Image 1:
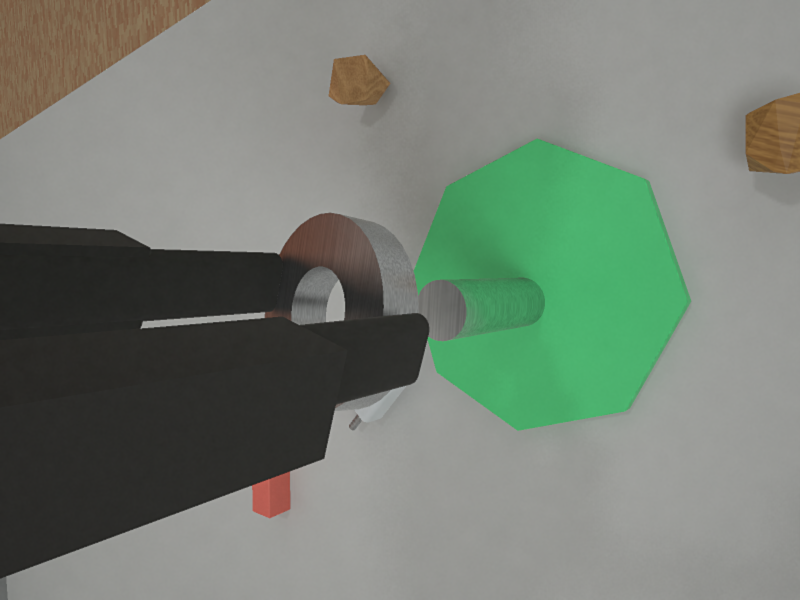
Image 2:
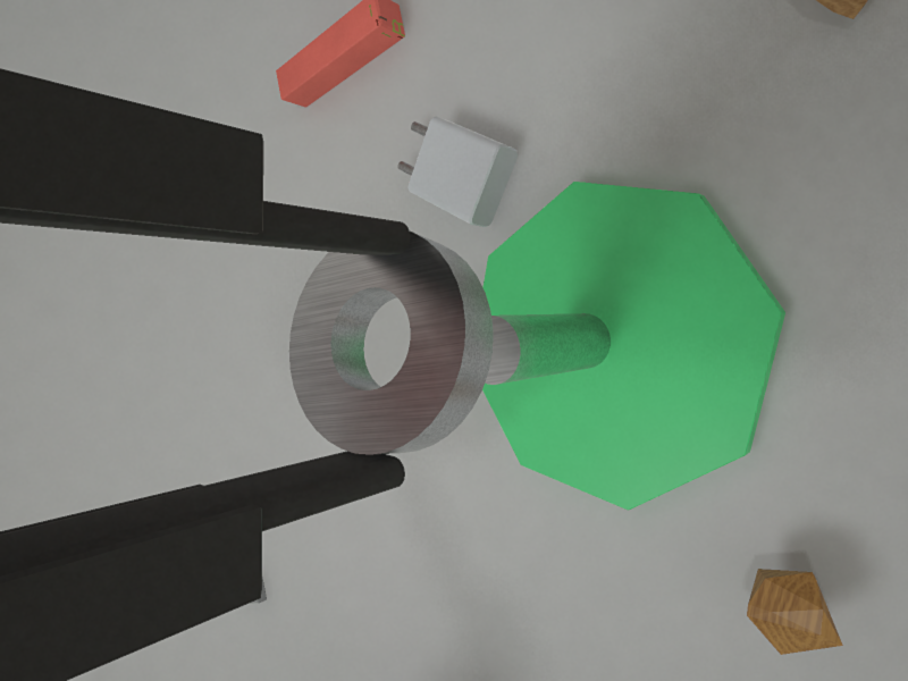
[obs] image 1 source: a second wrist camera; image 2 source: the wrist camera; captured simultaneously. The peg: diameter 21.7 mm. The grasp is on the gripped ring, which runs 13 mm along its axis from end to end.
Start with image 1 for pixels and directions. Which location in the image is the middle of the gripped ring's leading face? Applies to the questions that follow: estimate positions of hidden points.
(351, 314)

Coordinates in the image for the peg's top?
(440, 310)

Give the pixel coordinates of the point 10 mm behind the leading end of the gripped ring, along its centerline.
(324, 311)

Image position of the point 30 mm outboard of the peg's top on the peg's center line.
(385, 316)

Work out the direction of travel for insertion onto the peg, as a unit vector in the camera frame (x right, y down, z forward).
[0.61, -0.04, 0.79]

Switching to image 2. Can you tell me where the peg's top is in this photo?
(490, 350)

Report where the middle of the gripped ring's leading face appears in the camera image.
(400, 344)

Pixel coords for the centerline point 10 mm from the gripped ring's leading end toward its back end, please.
(375, 339)

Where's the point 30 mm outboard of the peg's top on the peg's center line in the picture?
(428, 356)

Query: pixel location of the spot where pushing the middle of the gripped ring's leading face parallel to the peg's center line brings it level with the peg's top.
(491, 337)

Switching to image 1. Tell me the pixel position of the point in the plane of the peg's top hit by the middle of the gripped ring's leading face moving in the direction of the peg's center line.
(431, 306)

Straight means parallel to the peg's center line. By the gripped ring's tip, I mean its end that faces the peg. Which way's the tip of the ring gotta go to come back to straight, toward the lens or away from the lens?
Away

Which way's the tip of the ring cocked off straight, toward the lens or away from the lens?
Toward

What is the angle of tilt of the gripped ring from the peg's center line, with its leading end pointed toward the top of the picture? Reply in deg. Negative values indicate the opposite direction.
-7.6

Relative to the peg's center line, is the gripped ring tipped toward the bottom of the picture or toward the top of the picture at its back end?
Up

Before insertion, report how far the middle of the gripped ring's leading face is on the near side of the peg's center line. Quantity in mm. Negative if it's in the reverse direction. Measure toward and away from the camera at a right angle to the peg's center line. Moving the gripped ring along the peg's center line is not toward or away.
-3

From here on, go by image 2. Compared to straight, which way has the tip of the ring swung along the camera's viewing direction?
Away from the camera

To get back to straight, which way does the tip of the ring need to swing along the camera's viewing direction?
Toward the camera

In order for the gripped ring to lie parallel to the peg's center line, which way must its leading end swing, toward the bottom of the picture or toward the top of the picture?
Up
